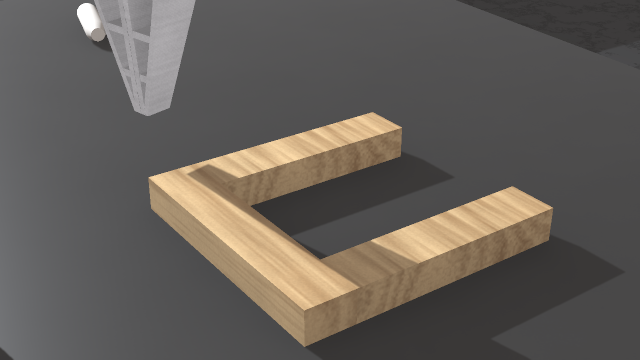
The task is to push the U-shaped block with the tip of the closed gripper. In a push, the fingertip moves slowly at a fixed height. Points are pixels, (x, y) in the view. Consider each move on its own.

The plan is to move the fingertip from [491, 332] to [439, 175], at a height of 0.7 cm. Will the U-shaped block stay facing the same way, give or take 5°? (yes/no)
no

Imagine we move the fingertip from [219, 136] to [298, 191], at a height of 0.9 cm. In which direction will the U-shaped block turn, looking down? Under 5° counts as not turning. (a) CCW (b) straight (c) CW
b

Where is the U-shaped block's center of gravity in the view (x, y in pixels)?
[322, 216]

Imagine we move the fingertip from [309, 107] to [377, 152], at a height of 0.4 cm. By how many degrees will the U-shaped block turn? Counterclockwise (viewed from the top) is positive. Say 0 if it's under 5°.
-12

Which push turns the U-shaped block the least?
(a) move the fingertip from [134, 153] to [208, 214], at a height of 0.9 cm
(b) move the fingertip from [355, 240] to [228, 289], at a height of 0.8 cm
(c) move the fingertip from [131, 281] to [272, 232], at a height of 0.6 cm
(c)

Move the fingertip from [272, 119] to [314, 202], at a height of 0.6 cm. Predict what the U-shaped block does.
It slides along with almost no turn.

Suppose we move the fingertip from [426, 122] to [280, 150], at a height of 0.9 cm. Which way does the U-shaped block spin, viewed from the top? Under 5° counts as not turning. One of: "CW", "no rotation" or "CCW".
CCW

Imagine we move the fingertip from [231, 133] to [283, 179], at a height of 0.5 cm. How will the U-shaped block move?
It slides along with almost no turn.

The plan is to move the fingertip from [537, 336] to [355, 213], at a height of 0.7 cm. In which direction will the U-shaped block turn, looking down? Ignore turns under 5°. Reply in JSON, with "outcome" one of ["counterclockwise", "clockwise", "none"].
{"outcome": "counterclockwise"}

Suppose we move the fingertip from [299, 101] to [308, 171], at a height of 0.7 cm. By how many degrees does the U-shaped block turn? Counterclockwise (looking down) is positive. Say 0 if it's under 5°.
0
